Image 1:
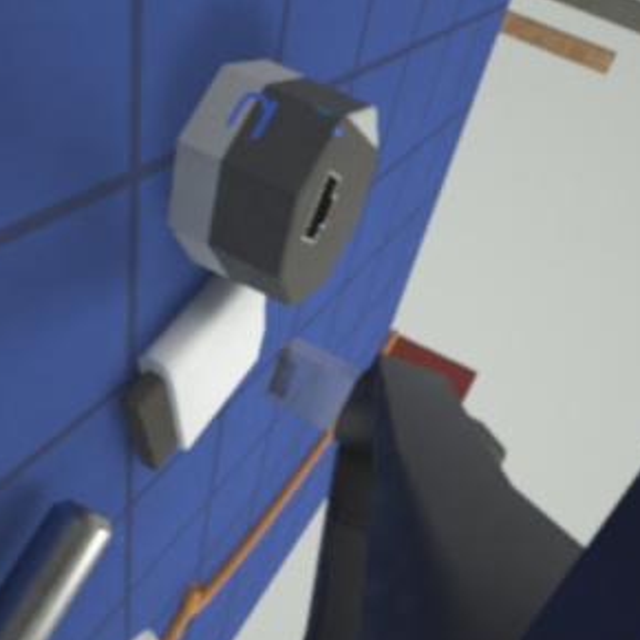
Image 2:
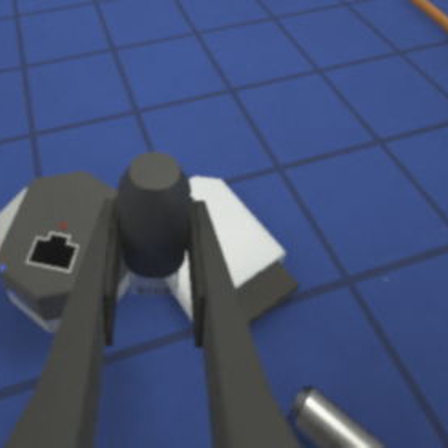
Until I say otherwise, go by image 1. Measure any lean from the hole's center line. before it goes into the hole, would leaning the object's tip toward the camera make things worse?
yes

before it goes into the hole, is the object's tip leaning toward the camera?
yes

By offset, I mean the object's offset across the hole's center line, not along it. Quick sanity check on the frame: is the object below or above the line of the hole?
Below
